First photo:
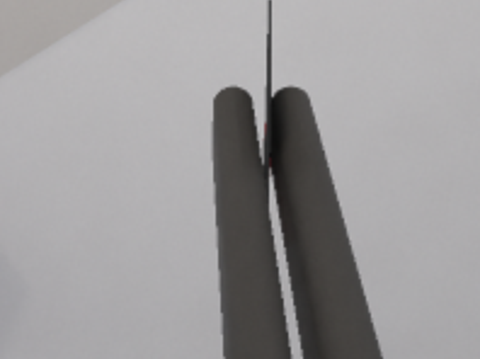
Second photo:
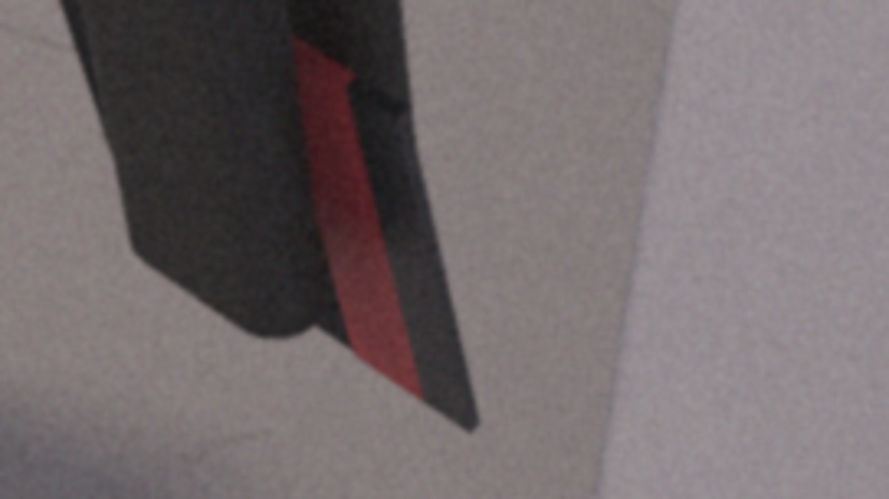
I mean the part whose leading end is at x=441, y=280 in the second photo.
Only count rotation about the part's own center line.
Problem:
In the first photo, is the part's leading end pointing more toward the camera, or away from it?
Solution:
Away
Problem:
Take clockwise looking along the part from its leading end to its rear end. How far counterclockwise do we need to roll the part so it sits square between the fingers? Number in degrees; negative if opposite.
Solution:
-5.6
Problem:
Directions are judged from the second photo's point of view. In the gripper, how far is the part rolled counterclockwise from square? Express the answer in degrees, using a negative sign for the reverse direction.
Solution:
5.6
